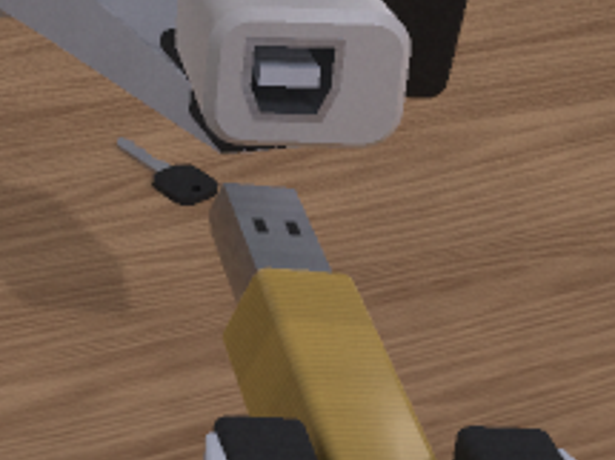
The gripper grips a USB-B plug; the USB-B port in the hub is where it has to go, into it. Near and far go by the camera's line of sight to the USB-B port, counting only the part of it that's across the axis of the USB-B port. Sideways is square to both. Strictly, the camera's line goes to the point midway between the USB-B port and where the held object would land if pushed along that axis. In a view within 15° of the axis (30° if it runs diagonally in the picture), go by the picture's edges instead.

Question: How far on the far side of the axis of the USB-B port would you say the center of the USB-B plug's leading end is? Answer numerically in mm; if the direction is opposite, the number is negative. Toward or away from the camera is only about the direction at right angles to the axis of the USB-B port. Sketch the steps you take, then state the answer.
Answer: Tip at [245, 207], USB-B port at [291, 80]
Gap along the axis ≈ 7.1 mm
Pushed straight in, it lands at [232, 173]
Its miss has a component of 62.9 px farther from the camera
Scale that way ≈ 8.36 px/mm
Offset = 62.9 / 8.36 = 7.5 mm
Answer: 7.5

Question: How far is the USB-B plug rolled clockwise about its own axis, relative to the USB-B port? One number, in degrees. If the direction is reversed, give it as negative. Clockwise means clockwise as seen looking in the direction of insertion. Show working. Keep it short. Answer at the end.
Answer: Across its tip, its midline runs from [210, 204] to [280, 210]
Matched to the USB-B port, that would run from [208, 209] to [282, 205]
So it's rolled about 11° clockwise
Answer: 11

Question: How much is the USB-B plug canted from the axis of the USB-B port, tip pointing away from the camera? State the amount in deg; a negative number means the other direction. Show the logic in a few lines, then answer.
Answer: Tip at [245, 207]
20 mm back along its center line: [314, 378]
If it were straight, that would be at [293, 326]
The difference has a component of 65.1 px farther from the camera
At about 9.72 px/mm, that's 65.1 / 9.72 = 6.7 mm
Its back end leans asin(6.7 / 20) = 20° that way, so its tip points closer to the camera
Answer: -20
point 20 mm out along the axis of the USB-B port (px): [345, 173]
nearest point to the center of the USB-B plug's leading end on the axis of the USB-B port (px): [308, 110]
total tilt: 20°
